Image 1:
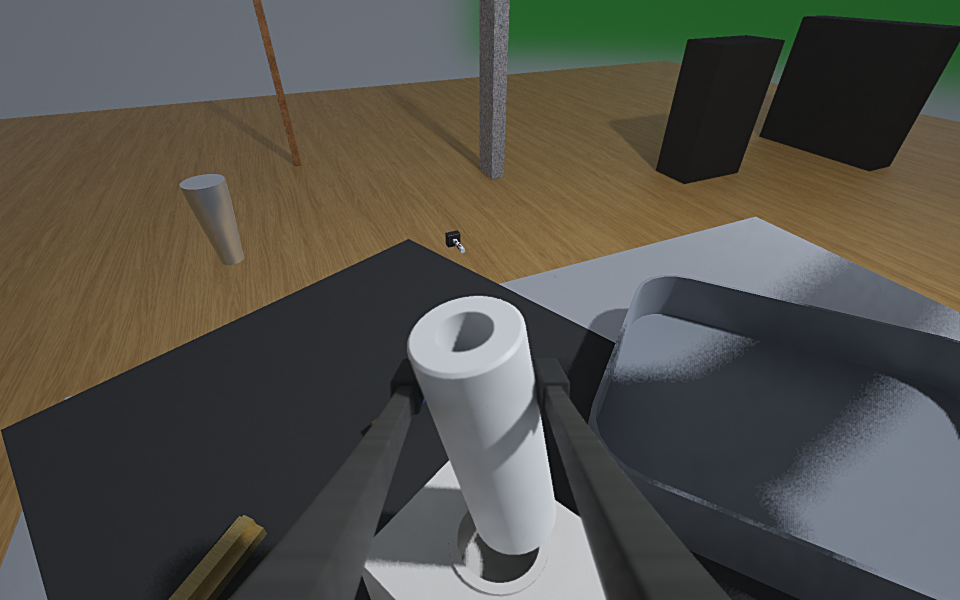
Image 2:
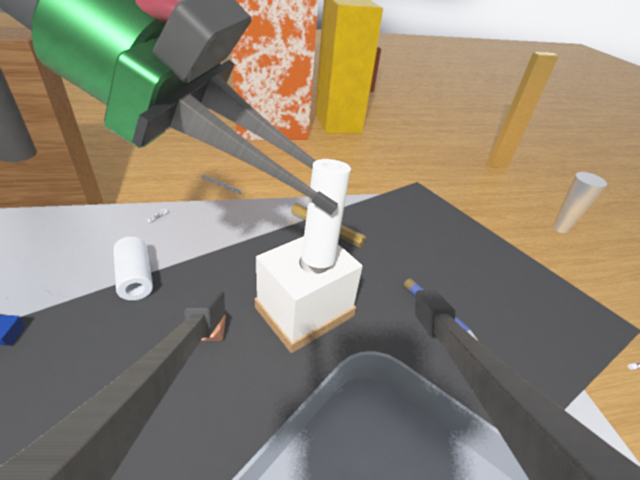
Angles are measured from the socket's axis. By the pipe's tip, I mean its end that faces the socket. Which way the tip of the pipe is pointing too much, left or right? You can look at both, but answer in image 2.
It points too much to the left.
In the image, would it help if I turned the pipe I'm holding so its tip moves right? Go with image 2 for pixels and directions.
Yes
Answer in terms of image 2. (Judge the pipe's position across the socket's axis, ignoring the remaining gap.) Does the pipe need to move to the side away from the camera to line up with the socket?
Yes
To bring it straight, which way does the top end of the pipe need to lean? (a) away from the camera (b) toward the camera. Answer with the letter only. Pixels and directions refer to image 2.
b
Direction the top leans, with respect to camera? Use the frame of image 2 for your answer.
Away from the camera.
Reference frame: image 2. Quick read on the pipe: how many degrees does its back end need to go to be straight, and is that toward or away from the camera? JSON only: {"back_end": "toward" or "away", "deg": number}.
{"back_end": "toward", "deg": 10.6}
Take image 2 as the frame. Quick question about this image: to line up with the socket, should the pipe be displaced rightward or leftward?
It should be displaced leftward.
